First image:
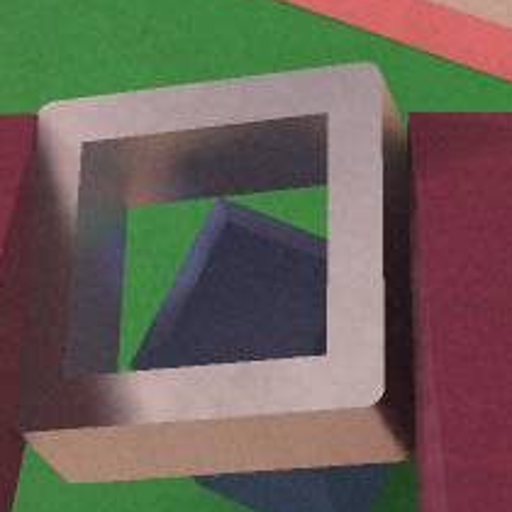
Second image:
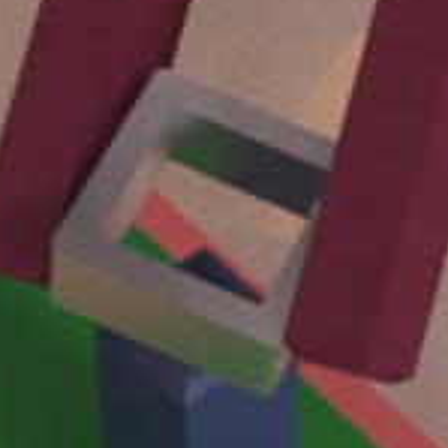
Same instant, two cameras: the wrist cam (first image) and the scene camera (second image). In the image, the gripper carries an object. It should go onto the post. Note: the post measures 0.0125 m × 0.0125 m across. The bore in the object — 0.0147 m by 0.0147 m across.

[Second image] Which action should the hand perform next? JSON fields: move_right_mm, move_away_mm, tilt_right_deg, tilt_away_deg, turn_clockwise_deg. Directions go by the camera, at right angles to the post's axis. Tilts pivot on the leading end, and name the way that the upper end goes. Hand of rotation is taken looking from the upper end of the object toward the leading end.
{"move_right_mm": -1.3, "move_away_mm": -1.5, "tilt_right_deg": -6, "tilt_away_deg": 8, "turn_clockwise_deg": 25}
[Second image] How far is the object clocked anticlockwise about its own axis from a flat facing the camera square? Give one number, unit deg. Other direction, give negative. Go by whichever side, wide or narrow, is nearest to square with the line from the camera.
-18
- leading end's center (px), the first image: (239, 305)
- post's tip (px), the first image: (258, 304)
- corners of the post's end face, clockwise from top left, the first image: (227, 220), (350, 270), (291, 392), (166, 339)
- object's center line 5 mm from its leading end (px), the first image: (215, 268)
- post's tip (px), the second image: (195, 309)
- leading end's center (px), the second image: (208, 256)
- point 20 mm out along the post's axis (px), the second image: (191, 153)
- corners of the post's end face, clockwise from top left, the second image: (125, 305), (201, 255), (265, 313), (188, 365)
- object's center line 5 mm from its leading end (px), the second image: (213, 224)
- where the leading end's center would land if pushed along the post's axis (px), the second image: (209, 294)
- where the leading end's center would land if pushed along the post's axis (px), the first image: (251, 334)
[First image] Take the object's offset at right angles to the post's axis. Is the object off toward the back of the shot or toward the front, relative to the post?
Toward the front
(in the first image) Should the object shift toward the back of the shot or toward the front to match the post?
Toward the back
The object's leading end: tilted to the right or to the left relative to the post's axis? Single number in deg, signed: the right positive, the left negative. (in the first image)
6
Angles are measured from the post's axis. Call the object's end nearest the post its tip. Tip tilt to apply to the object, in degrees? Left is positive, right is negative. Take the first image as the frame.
+6°
